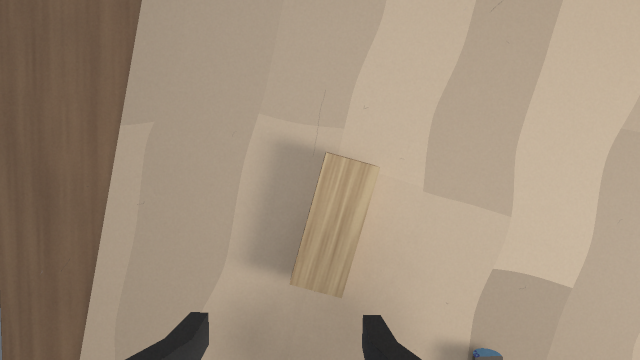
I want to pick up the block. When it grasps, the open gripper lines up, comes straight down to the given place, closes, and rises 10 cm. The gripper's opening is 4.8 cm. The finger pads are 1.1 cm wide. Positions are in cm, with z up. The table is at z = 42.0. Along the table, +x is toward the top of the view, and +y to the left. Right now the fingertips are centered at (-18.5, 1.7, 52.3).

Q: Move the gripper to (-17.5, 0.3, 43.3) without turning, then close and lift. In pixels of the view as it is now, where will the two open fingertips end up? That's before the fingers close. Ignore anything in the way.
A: (280, 229) and (369, 230)

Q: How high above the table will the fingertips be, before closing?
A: 1.3 cm

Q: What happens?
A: It's held firmly, and lifts cleanly.
